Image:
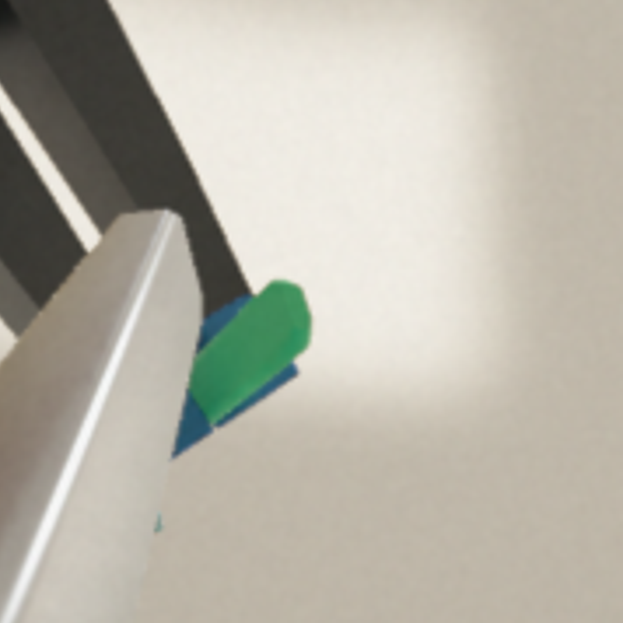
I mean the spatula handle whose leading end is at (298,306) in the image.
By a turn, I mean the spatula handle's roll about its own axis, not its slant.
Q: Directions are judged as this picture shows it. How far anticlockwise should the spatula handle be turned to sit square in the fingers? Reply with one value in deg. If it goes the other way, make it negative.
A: +17
